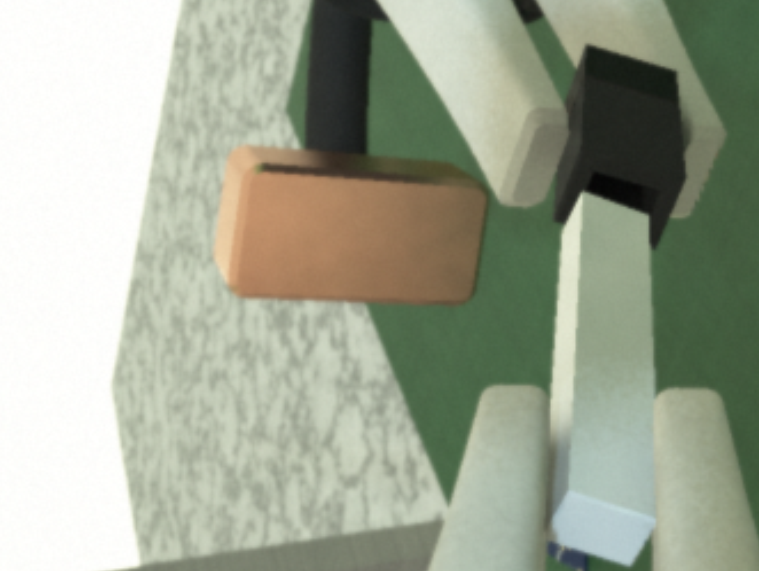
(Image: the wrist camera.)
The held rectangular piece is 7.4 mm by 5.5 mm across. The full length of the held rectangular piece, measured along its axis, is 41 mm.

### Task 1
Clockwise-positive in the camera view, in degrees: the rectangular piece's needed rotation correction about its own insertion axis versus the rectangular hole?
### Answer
-4.6°
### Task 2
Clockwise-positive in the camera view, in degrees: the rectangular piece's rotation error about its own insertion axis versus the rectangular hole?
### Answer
4.6°
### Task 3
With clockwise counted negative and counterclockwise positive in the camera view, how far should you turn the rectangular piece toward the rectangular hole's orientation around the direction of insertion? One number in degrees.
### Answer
+4.6°
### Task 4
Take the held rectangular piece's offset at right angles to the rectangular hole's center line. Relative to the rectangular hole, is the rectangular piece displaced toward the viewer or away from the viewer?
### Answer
Toward the viewer
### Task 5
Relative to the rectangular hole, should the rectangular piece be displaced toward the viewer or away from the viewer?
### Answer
Away from the viewer
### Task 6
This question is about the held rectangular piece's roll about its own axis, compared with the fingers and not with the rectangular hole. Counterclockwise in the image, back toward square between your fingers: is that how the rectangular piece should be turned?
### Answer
Yes
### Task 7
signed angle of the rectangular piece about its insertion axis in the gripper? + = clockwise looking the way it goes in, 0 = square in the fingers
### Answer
+22.3°
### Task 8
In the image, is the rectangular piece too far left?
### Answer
Yes
